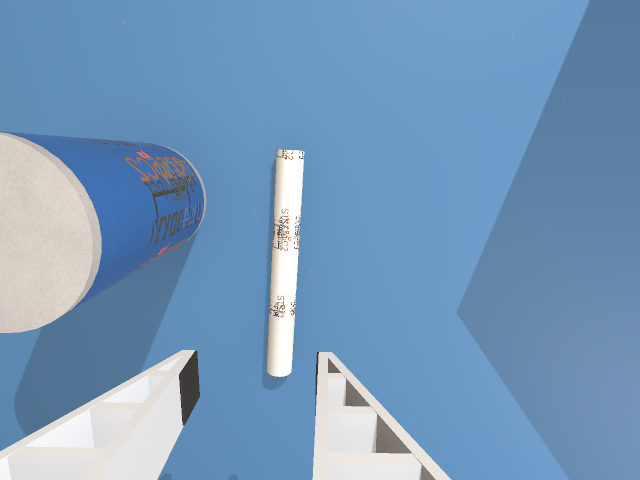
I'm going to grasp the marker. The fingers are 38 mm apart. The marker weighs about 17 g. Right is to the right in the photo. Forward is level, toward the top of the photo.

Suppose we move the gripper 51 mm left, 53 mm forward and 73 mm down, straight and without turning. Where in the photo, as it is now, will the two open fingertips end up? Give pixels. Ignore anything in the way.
[133, 190] and [213, 191]

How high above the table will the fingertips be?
56 mm

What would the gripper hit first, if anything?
The can

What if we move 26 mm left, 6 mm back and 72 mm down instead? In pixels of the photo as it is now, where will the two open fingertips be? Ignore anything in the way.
[192, 308] and [267, 309]

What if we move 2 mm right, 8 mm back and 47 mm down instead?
[238, 332] and [324, 333]

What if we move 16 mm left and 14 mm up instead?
[128, 399] and [260, 401]

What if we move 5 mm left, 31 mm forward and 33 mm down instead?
[207, 254] and [305, 255]

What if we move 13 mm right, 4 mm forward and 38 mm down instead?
[257, 315] and [349, 316]

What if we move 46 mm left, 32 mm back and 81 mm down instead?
[165, 347] and [235, 348]

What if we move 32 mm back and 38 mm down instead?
[231, 393] and [319, 395]

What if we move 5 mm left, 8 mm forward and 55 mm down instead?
[224, 292] and [307, 293]
